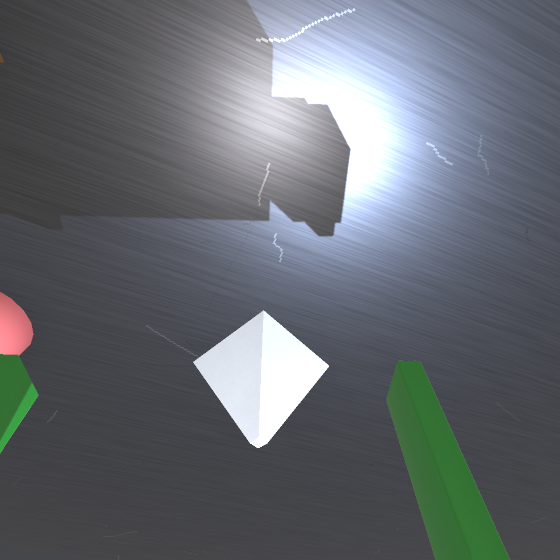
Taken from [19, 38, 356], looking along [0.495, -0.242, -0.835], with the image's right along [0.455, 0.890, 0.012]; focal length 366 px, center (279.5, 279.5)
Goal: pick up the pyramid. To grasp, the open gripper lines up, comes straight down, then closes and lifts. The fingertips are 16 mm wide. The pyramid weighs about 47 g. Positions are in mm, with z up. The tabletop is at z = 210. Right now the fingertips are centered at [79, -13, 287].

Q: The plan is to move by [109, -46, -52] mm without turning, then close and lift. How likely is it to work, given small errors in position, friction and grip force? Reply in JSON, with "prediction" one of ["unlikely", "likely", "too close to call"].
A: {"prediction": "unlikely"}

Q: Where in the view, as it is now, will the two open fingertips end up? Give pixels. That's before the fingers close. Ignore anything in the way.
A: [175, 446] and [346, 448]

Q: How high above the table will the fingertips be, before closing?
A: 24 mm

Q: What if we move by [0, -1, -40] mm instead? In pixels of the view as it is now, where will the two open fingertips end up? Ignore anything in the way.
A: [92, 289] and [359, 294]

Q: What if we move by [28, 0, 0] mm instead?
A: [104, 429] and [417, 432]

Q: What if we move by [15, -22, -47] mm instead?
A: [84, 325] and [319, 330]

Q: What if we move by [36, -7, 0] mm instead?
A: [103, 448] and [402, 450]

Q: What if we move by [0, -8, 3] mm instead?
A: [5, 390] and [365, 395]

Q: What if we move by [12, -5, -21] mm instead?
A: [84, 351] and [371, 356]

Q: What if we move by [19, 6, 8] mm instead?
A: [85, 432] and [438, 436]
